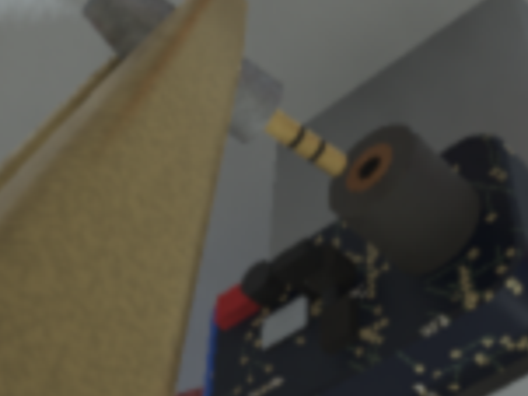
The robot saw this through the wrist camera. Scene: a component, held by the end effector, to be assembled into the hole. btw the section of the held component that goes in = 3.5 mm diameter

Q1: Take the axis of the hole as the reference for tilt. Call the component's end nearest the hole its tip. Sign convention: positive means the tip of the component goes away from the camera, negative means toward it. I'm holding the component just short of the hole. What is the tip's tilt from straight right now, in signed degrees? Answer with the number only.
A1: -3.8
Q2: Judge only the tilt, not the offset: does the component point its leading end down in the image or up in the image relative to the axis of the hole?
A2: Up
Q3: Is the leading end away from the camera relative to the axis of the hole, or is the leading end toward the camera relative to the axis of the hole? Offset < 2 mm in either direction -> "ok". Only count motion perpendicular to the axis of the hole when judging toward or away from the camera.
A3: ok
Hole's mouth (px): (369, 167)
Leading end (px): (341, 167)
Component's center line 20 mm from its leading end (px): (224, 87)
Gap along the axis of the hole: 3.2 mm
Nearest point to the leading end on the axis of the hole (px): (354, 153)
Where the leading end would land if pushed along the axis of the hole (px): (356, 181)
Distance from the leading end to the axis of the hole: 2.6 mm
